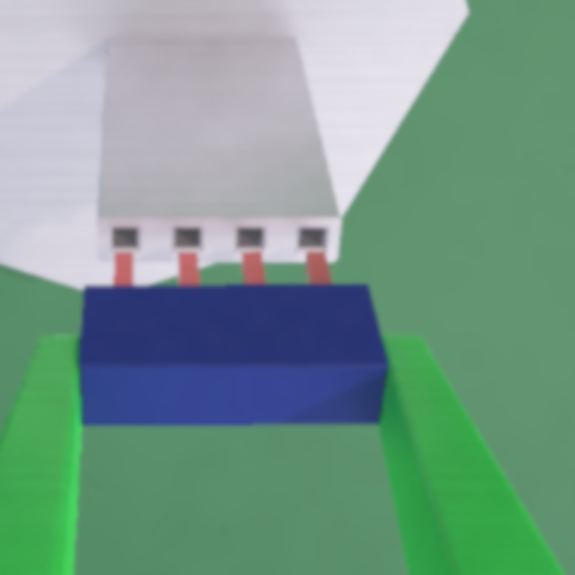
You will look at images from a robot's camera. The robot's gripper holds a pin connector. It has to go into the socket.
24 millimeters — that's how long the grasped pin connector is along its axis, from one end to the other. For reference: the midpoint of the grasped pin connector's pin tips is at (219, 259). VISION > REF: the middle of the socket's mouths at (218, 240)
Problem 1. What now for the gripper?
It's lined up and straight, so guide it straight in.
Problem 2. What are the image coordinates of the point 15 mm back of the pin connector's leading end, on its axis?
(227, 339)
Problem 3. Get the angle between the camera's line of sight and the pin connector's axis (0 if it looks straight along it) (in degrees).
38
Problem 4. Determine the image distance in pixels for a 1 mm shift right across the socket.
7.8
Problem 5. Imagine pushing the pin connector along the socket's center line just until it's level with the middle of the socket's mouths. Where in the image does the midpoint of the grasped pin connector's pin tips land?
(218, 242)
